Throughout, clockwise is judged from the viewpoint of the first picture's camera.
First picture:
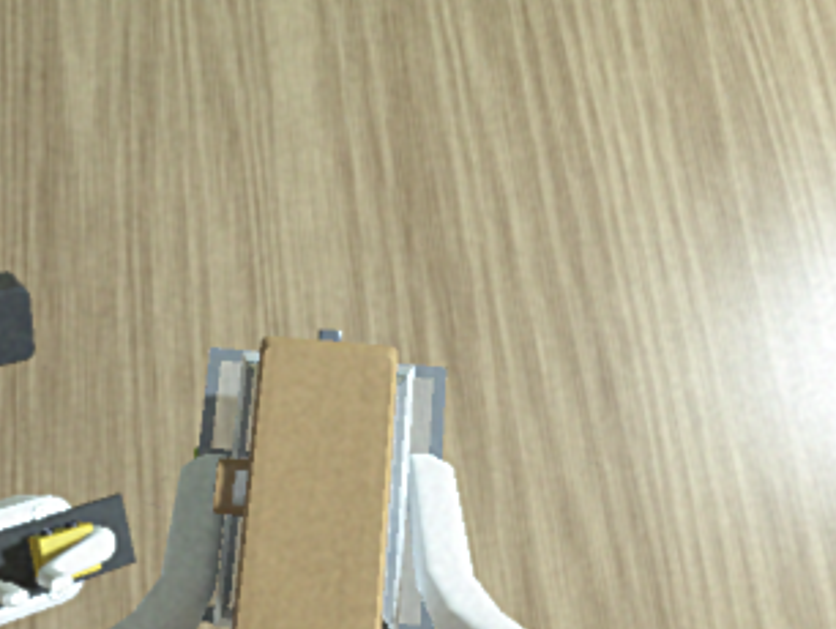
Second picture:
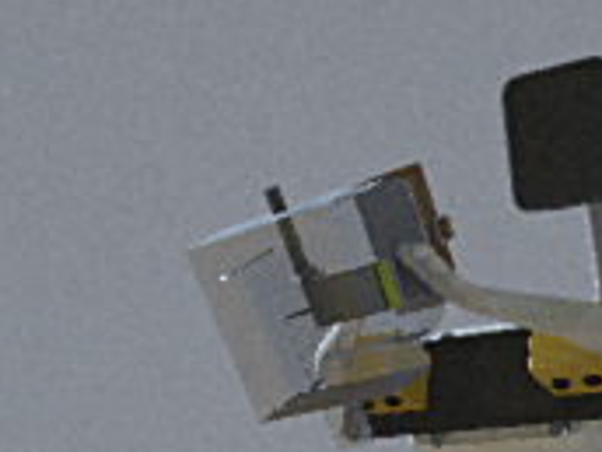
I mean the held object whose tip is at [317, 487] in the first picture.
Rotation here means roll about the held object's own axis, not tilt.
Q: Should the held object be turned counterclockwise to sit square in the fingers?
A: yes
